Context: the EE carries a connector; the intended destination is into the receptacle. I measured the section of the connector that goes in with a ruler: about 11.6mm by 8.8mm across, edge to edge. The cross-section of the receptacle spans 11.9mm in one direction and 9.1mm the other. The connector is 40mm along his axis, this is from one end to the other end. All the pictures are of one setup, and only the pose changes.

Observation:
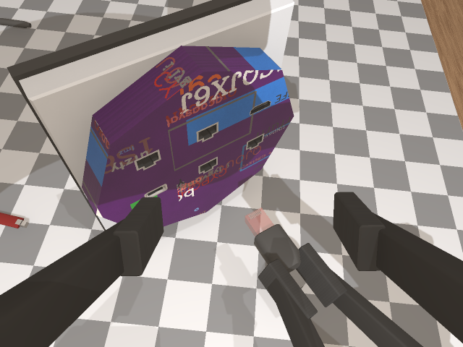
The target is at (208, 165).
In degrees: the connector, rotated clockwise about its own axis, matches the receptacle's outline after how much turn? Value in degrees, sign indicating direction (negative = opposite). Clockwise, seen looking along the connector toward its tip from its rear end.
+2
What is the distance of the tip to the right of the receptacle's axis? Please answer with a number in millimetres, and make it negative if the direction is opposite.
+4
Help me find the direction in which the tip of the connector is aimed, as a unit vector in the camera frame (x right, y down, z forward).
[-0.51, -0.70, 0.50]

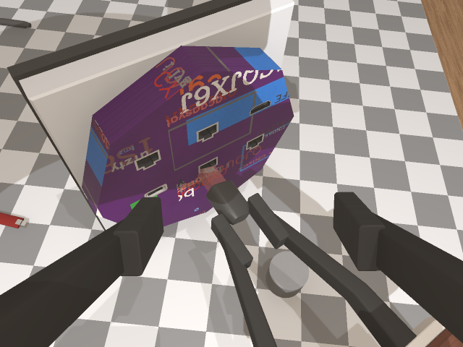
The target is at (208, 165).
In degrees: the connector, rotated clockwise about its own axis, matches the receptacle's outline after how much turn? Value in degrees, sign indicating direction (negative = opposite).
-21
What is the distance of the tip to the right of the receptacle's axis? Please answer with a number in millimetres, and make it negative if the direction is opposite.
-3
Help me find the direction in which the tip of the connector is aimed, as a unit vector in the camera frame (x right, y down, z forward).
[-0.55, -0.74, 0.38]

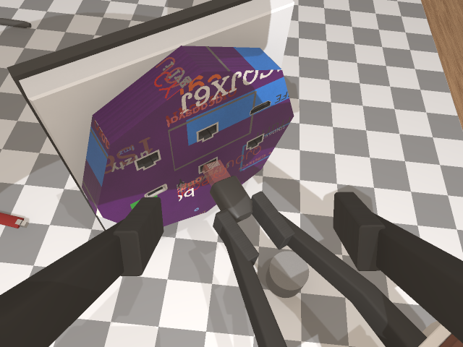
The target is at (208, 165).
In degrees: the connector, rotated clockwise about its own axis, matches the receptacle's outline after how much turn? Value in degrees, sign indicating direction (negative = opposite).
-9
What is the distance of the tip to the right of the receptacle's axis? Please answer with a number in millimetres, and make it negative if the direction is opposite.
+1
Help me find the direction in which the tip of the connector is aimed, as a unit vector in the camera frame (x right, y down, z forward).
[-0.51, -0.78, 0.37]

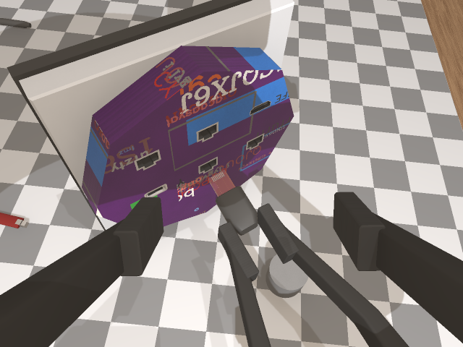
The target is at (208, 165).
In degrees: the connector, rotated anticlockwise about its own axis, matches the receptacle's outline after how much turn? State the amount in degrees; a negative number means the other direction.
-12
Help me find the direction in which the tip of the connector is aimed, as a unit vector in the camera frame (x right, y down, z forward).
[-0.49, -0.77, 0.41]

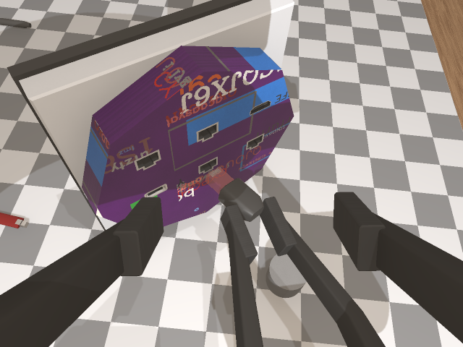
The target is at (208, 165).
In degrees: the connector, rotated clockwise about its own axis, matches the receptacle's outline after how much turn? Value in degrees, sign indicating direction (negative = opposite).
-12
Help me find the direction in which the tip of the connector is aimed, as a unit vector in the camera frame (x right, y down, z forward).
[-0.71, -0.62, 0.35]

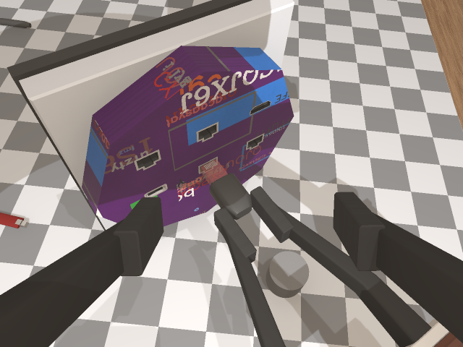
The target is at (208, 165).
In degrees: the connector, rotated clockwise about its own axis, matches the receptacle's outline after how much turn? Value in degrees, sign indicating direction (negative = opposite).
0
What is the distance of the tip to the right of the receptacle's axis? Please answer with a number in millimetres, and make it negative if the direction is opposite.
0
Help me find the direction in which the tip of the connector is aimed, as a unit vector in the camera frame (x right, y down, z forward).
[-0.56, -0.72, 0.42]

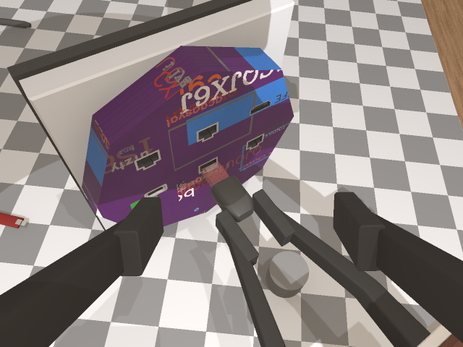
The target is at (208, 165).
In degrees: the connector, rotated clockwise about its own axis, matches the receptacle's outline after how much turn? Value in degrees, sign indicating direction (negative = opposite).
0
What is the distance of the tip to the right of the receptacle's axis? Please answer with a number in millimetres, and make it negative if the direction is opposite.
0
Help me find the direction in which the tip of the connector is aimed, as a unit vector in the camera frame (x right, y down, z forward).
[-0.56, -0.72, 0.42]

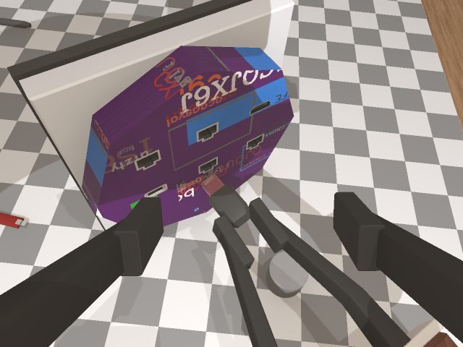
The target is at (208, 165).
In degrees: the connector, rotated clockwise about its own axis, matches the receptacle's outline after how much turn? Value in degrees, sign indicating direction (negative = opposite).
+14
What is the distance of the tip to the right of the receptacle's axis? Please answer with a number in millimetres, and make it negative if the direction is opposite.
-6
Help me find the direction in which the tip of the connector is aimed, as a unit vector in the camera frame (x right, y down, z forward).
[-0.56, -0.61, 0.56]
